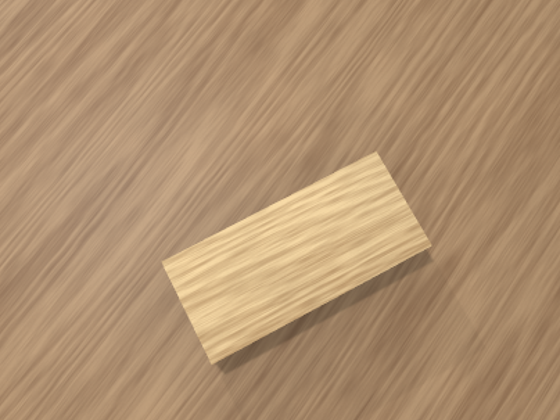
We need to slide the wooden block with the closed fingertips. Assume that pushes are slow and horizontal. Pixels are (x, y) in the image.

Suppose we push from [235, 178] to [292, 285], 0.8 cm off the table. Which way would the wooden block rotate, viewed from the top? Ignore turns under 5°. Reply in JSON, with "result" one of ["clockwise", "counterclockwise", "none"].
{"result": "counterclockwise"}
